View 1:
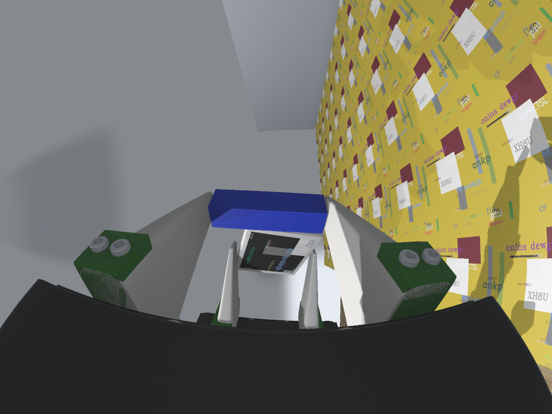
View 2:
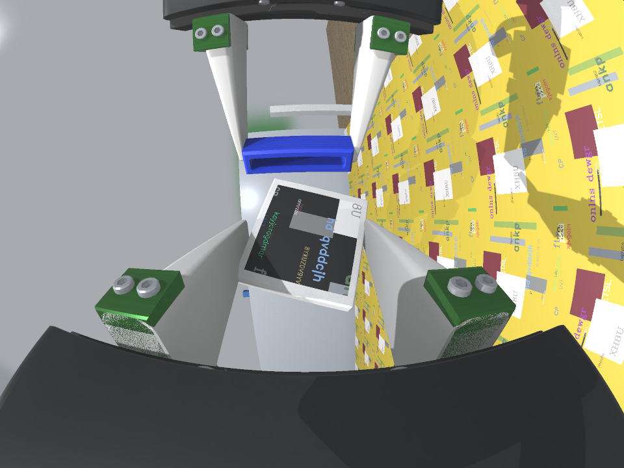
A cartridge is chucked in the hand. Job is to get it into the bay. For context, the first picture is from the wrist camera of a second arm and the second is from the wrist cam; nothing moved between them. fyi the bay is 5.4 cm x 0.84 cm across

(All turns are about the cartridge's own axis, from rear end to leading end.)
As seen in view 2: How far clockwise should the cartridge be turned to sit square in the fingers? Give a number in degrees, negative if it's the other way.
-5
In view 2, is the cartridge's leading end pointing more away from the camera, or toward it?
Away
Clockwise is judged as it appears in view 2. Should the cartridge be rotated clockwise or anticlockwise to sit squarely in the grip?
Anticlockwise
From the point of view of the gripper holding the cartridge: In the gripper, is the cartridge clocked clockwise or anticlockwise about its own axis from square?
Clockwise
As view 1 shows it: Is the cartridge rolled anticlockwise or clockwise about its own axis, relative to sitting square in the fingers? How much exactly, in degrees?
Anticlockwise, 5 degrees
